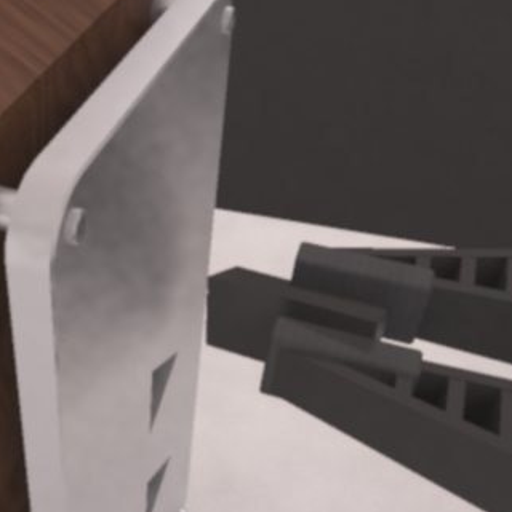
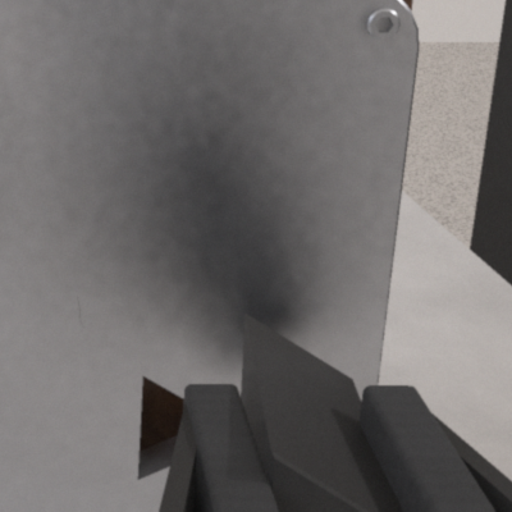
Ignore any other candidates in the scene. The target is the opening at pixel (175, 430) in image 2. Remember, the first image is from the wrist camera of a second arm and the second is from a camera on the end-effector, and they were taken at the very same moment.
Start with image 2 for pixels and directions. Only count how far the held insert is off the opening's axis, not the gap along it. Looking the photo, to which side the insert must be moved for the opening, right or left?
Left

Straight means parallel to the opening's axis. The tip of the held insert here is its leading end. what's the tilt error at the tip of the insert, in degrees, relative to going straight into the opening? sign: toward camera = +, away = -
-4°

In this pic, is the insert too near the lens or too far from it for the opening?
Too near

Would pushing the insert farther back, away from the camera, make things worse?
No

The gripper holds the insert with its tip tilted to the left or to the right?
The tip is tilted to the right.

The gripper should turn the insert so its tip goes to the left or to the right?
So the tip goes to the left.

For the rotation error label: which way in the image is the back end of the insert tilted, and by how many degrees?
Left, 4°
